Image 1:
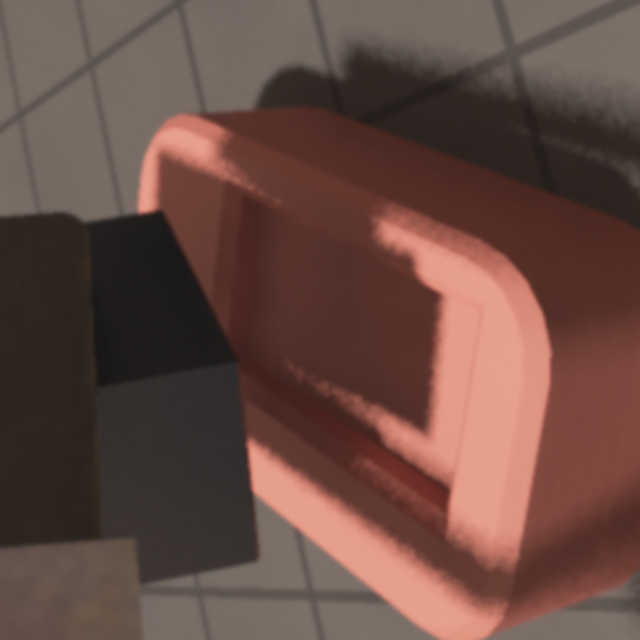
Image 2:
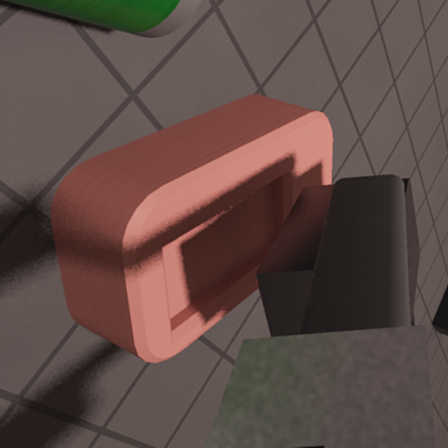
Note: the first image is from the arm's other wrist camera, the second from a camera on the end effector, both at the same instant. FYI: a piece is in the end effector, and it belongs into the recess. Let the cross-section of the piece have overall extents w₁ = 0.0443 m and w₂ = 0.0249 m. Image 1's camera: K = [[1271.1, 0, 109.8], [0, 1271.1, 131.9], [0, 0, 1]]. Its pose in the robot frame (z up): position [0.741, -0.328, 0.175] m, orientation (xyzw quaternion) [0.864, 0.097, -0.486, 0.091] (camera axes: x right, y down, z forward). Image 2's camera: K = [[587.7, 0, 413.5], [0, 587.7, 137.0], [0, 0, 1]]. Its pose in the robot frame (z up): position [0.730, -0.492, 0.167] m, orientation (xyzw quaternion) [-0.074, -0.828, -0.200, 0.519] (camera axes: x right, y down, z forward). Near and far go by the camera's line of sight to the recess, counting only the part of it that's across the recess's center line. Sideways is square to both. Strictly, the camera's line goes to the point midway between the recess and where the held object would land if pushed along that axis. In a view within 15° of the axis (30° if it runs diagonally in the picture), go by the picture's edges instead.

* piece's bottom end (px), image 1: x=207, y=365
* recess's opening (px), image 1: x=323, y=341
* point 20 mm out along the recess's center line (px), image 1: x=196, y=365
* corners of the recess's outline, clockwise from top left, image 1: x=231, y=194, x=468, y=314, x=435, y=518, x=213, y=362
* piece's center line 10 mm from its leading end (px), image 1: x=127, y=380
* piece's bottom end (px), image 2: x=291, y=265
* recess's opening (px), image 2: x=237, y=249
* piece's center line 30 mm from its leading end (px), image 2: x=402, y=257
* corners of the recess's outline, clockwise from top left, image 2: x=168, y=250, x=288, y=176, x=288, y=248, x=177, y=334
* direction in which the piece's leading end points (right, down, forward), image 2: [-0.99, 0.09, 0.11]
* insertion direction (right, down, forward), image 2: [-0.89, -0.25, 0.38]
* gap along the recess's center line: 17 mm
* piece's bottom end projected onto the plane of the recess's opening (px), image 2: x=240, y=244
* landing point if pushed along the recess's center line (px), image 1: x=316, y=344
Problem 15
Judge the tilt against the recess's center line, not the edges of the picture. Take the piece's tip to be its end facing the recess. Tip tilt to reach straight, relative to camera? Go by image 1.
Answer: 25.8° away from the camera.
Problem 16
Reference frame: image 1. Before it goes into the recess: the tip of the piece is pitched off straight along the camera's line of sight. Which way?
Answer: Toward the lens
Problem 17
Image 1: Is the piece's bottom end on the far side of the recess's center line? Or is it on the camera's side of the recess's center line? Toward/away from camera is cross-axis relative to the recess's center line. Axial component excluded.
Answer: far side
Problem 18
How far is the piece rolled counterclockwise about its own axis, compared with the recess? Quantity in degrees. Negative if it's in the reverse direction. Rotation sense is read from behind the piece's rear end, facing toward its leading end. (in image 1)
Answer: 0.0
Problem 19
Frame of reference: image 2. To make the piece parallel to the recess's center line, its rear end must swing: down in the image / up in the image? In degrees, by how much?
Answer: down, 24.5°
